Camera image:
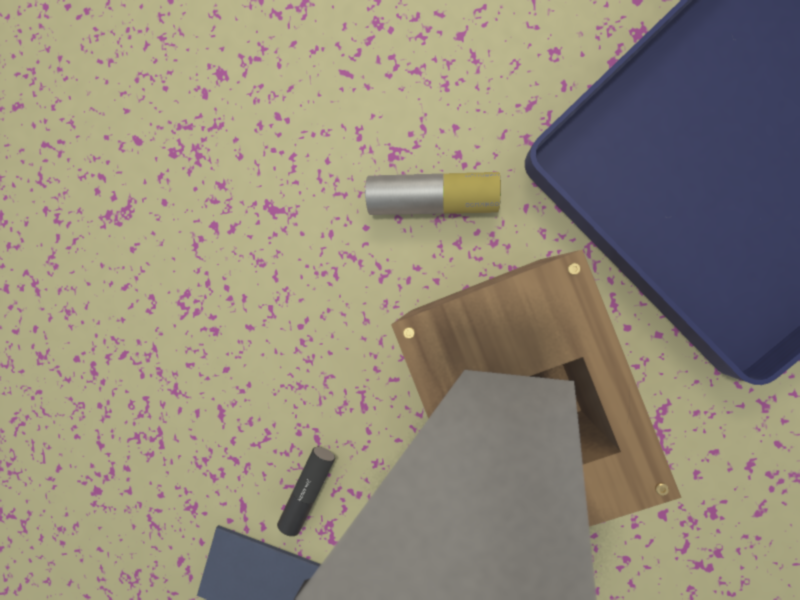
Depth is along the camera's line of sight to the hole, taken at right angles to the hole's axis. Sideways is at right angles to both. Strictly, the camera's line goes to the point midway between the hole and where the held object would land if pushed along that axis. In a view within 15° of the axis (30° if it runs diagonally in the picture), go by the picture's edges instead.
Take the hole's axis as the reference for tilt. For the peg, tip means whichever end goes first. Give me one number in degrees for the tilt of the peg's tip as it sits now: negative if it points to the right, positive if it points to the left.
-13.2°
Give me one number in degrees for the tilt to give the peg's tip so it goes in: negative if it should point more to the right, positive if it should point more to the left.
+13.2°
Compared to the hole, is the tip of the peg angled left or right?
Right.
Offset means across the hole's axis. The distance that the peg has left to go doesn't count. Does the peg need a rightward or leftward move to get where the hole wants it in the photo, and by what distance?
Rightward, 12.4 mm
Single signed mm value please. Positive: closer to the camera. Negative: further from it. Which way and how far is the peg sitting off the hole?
9.4
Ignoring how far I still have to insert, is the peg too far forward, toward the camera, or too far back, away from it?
It's too far forward.
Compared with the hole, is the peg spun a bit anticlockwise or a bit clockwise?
clockwise
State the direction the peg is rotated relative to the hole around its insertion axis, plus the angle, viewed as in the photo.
clockwise, 23.5°
